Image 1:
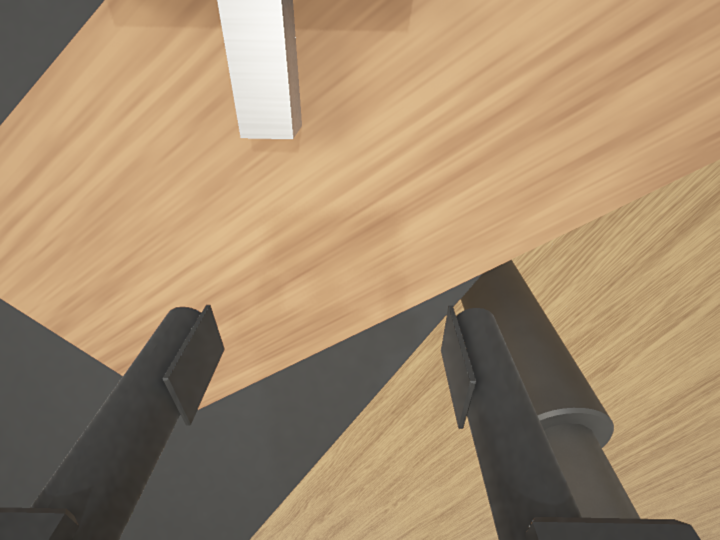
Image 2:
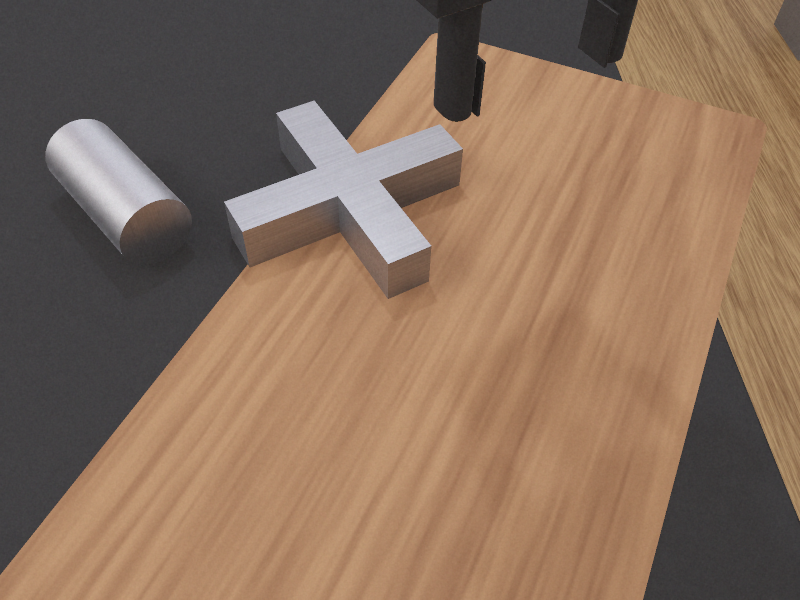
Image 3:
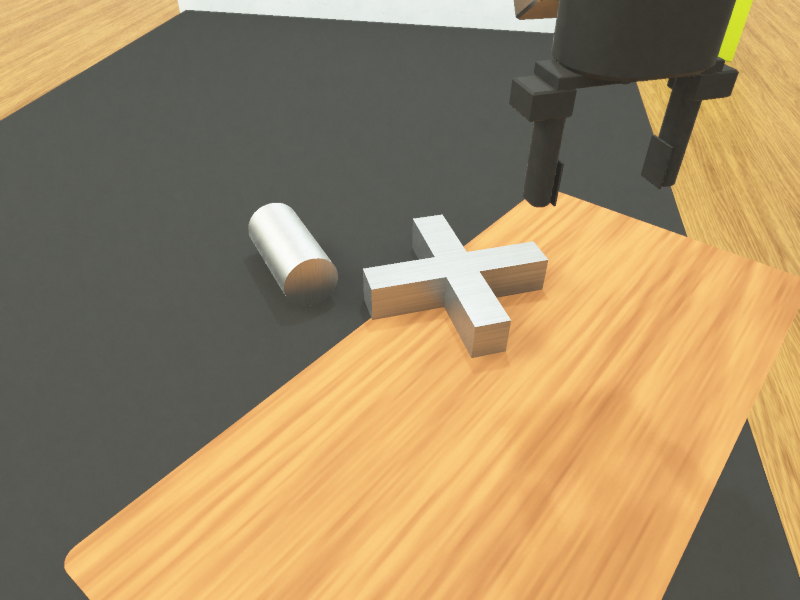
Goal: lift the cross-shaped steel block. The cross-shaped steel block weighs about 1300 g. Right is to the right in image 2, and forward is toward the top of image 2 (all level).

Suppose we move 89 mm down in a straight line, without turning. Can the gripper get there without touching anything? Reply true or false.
true
